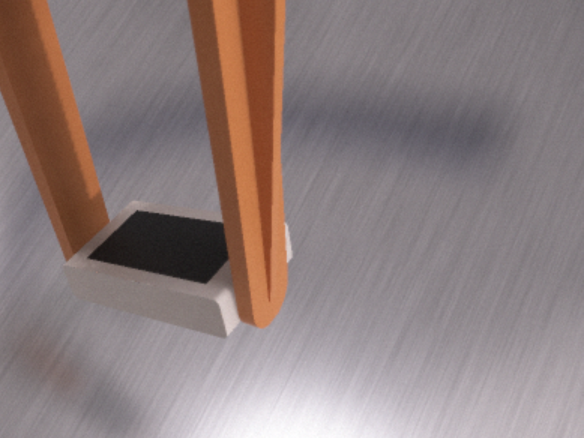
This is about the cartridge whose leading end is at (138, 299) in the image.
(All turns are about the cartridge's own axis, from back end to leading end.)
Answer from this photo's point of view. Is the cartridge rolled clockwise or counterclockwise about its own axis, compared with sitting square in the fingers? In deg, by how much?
Counterclockwise, 5 degrees
